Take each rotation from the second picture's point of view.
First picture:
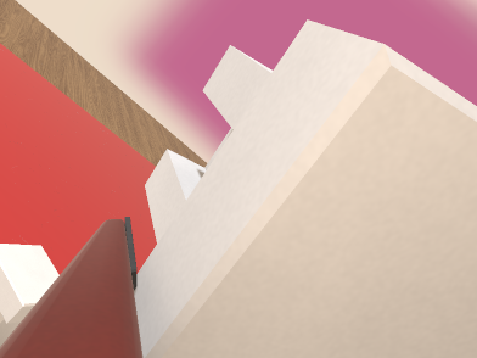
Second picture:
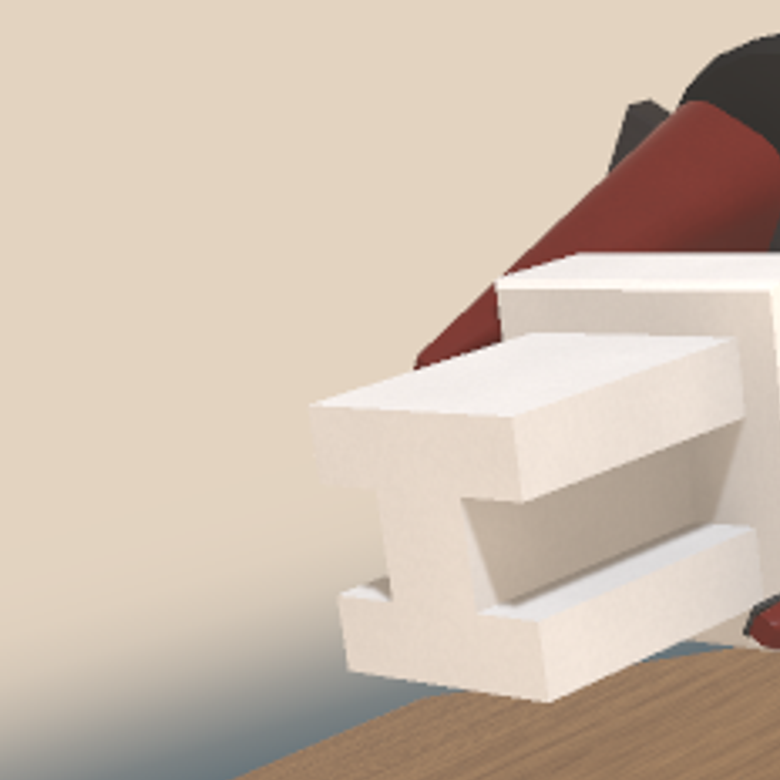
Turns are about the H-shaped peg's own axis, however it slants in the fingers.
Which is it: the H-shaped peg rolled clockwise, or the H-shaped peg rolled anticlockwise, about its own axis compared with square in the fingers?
Anticlockwise
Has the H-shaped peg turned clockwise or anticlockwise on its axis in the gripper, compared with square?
Anticlockwise
